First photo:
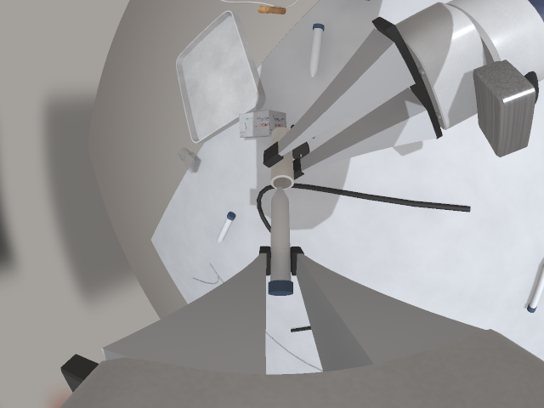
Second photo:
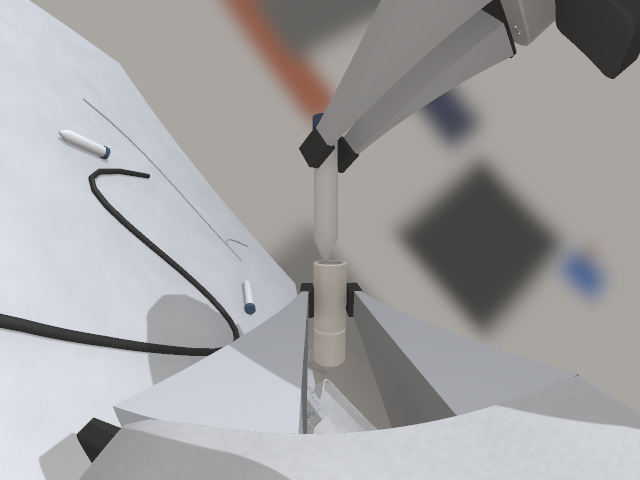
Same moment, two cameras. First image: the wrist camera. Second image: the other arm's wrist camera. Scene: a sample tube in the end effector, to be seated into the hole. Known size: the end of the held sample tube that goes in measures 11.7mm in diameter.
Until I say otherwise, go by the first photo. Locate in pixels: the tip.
(279,187)
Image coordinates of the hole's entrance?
(282,183)
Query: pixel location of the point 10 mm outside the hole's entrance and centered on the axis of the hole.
(282,195)
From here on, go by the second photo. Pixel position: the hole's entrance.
(330,262)
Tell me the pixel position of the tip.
(325,260)
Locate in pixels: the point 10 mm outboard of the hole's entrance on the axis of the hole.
(330,241)
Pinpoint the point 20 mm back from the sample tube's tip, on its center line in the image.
(325,219)
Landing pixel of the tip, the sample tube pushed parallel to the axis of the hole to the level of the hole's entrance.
(325,261)
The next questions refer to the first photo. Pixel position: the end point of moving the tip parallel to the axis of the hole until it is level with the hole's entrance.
(279,187)
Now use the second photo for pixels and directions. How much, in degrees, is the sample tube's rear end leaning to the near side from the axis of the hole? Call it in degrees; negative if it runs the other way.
0
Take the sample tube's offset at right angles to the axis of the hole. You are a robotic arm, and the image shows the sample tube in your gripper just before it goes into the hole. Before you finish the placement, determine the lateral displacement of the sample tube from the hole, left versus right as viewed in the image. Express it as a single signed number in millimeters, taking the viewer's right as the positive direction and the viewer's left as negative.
-2 mm
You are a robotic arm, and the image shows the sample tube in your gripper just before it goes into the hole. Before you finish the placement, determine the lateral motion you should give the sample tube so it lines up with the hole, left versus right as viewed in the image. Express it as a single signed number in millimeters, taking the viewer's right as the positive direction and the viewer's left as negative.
+2 mm
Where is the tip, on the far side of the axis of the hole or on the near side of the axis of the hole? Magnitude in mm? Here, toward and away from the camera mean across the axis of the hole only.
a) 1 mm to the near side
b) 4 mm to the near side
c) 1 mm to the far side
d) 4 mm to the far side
d
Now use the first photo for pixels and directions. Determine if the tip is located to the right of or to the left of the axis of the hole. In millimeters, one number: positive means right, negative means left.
-2
